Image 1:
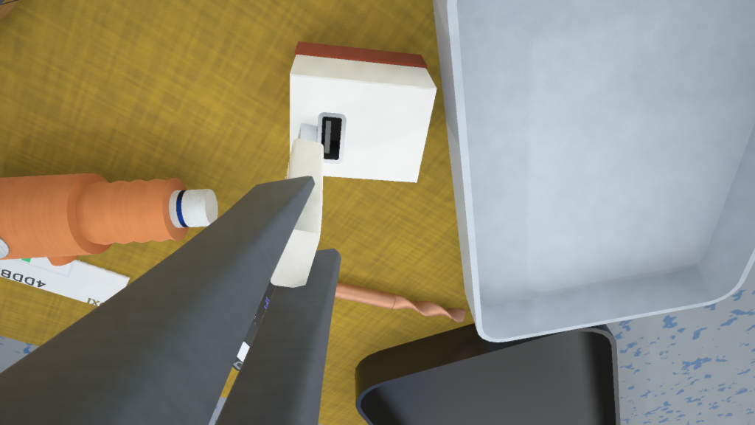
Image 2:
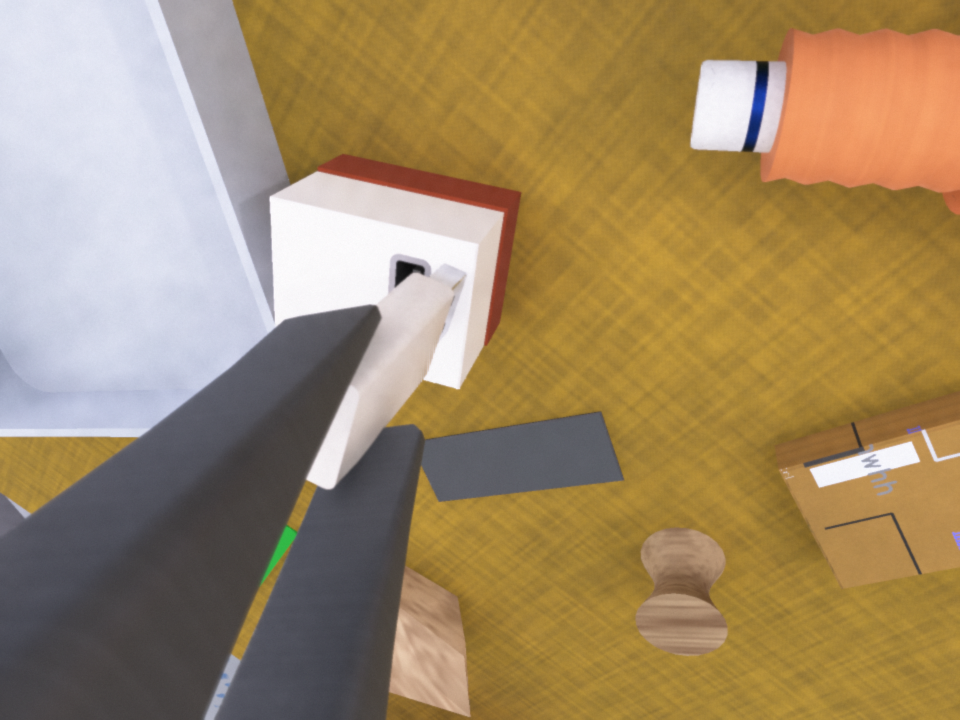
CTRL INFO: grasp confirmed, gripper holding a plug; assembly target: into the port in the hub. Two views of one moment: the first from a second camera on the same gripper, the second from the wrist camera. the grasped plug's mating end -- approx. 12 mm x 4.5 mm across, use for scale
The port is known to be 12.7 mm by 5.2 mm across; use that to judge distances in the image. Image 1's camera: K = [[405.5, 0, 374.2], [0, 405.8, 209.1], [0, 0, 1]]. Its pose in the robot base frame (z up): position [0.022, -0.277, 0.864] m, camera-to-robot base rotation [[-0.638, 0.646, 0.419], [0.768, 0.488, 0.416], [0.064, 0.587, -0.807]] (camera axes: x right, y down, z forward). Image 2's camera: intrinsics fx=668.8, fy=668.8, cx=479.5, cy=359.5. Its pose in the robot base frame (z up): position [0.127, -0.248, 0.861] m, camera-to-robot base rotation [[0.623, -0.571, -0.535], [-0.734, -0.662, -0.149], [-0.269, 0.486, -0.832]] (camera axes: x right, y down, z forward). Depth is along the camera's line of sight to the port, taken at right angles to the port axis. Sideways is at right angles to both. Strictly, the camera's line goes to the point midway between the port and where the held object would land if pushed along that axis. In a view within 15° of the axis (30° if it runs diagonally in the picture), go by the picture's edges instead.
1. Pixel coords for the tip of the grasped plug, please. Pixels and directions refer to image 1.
[305, 143]

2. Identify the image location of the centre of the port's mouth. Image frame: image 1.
[330, 138]

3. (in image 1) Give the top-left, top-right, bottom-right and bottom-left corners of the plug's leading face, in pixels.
[301, 121], [318, 125], [308, 163], [292, 159]

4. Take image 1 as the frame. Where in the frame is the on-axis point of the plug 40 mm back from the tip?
[295, 247]

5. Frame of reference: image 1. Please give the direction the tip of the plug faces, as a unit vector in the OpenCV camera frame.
[-0.08, -0.64, 0.77]

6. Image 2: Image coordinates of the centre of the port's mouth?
[408, 296]

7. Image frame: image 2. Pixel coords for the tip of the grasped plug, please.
[445, 298]

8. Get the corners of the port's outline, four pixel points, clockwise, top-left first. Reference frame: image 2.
[396, 259], [425, 266], [419, 331], [392, 324]

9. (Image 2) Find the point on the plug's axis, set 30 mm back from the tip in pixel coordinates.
[370, 377]

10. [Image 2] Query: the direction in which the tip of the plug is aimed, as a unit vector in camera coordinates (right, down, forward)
[0.29, -0.43, 0.86]

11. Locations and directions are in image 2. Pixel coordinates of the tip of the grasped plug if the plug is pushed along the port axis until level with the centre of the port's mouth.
[446, 296]

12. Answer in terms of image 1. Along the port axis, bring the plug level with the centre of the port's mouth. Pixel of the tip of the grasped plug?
[305, 142]

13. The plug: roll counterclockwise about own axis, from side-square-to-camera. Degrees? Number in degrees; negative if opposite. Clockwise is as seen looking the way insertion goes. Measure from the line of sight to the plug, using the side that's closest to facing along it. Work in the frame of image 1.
-7

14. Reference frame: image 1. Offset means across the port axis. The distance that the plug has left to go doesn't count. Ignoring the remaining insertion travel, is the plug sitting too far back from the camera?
Yes.

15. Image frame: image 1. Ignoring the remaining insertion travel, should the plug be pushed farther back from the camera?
No.

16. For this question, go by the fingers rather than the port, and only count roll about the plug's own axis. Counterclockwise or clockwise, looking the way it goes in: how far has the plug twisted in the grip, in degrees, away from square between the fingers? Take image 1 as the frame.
clockwise, 30 degrees

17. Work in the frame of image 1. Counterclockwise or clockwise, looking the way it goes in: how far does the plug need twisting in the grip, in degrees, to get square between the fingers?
counterclockwise, 30 degrees

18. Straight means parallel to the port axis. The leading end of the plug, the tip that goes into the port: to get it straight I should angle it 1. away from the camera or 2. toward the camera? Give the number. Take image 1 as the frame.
1

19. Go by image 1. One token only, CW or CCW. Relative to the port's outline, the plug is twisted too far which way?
CW

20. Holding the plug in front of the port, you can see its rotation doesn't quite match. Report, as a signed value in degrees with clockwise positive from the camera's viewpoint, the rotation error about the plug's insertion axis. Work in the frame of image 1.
+10 degrees

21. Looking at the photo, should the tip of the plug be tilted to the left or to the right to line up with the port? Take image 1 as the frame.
To the right.

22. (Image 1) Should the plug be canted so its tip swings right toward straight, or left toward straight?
Right

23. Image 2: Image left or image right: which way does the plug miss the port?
Image right

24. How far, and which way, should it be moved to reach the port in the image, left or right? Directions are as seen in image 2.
5.1 mm left
